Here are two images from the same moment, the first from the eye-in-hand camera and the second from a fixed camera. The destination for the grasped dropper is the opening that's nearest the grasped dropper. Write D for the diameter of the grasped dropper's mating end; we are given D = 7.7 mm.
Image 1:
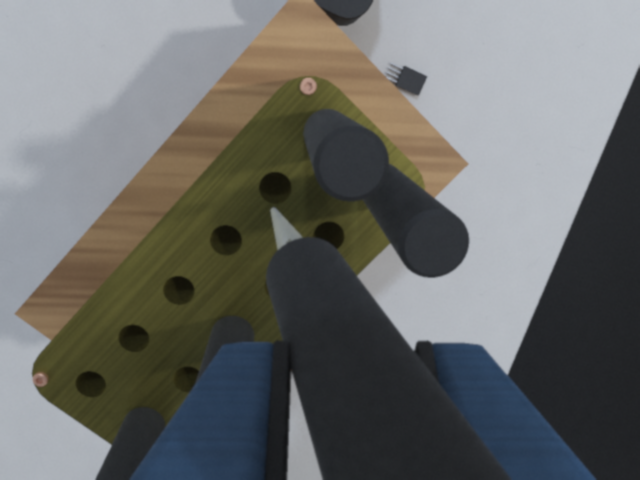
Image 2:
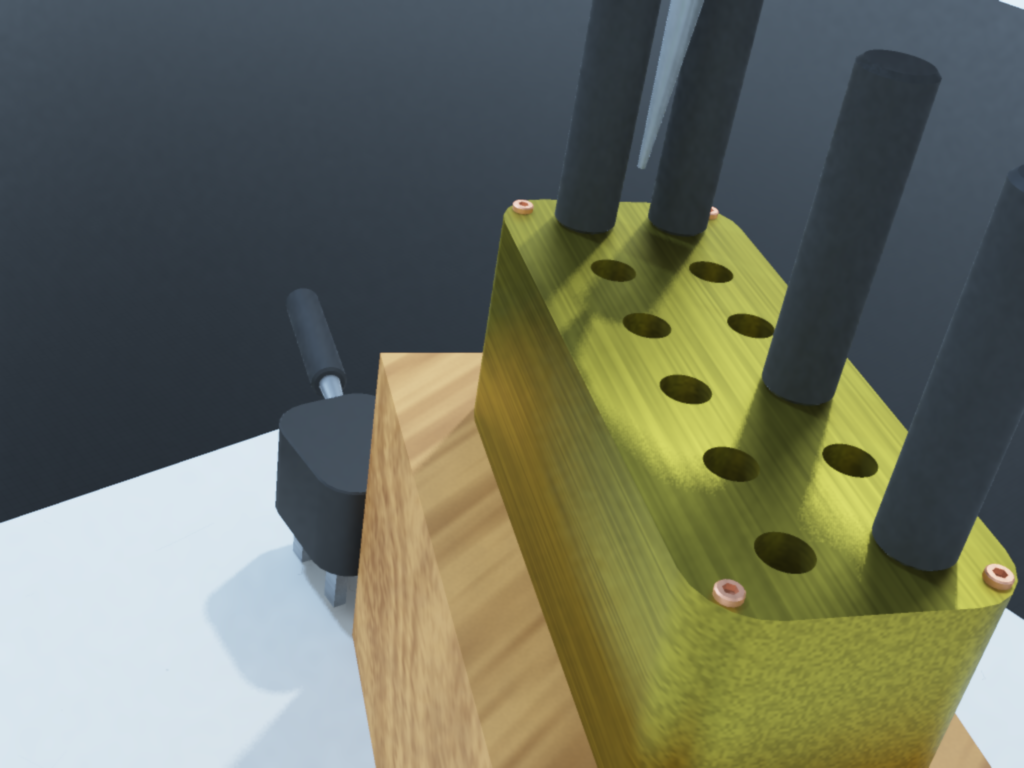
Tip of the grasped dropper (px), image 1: (273, 210)
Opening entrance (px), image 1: (275, 187)
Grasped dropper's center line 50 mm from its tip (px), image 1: (309, 282)
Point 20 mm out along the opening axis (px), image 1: (273, 202)
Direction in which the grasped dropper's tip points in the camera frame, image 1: [-0.20, -0.28, 0.94]
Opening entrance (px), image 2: (613, 270)
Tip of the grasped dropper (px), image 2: (641, 167)
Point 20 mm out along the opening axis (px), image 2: (632, 180)
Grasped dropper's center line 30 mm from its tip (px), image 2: (684, 12)
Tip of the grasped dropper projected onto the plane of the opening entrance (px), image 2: (618, 272)
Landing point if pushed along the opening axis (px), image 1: (275, 192)
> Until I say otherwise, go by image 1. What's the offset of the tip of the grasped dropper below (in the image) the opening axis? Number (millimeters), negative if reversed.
1.3
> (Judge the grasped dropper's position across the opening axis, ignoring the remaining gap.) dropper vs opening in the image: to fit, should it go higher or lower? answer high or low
high
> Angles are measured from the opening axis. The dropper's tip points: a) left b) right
a
